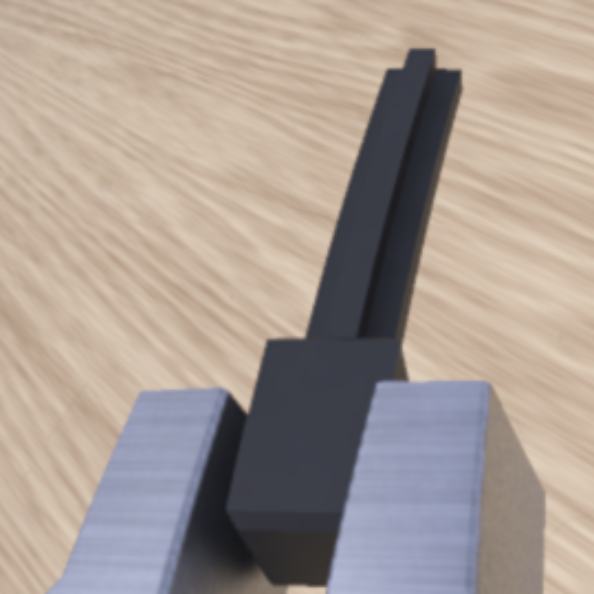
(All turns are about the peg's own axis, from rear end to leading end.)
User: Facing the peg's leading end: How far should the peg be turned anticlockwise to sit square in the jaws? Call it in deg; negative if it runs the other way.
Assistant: -12
